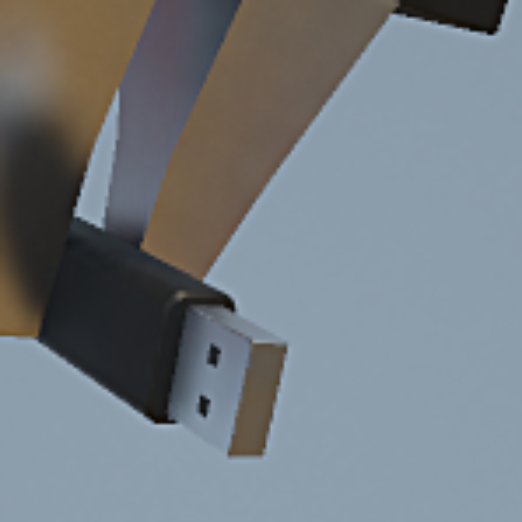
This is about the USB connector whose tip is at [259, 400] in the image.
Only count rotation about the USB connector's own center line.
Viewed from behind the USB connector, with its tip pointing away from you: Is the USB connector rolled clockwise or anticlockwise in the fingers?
Clockwise
